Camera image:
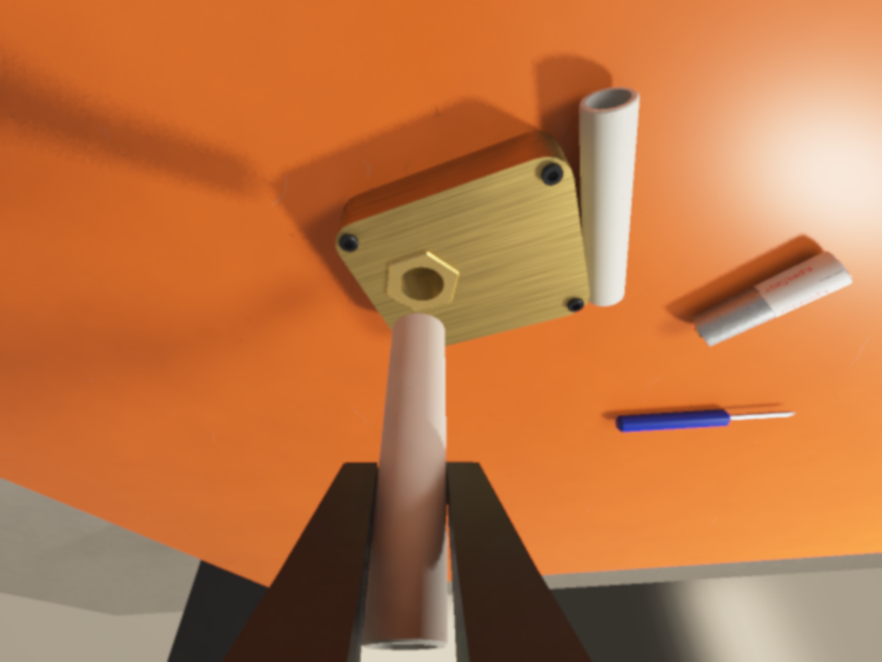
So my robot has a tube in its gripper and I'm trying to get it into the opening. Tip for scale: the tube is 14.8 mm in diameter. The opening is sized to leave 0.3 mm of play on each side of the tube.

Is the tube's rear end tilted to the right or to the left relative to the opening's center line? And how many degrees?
left, 1°
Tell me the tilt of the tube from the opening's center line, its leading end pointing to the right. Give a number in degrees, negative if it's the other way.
1
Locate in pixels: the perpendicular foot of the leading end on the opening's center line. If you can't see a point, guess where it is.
(420, 347)
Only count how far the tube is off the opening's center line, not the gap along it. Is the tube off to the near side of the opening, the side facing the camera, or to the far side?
near
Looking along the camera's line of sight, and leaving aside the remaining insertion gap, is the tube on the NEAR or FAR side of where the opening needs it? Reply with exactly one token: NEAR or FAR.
NEAR
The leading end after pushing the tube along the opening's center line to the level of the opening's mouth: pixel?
(419, 268)
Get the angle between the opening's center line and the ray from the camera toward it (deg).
42°
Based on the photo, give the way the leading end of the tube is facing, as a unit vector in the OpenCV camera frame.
[0.00, -0.75, 0.66]
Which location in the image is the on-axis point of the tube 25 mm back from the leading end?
(415, 408)
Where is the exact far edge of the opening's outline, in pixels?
(421, 300)
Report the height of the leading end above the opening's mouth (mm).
28.0 mm
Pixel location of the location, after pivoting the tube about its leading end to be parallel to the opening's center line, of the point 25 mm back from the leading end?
(416, 407)
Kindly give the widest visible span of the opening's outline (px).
45 px
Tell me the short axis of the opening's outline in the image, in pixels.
34 px
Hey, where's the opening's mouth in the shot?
(421, 284)
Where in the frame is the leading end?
(418, 331)
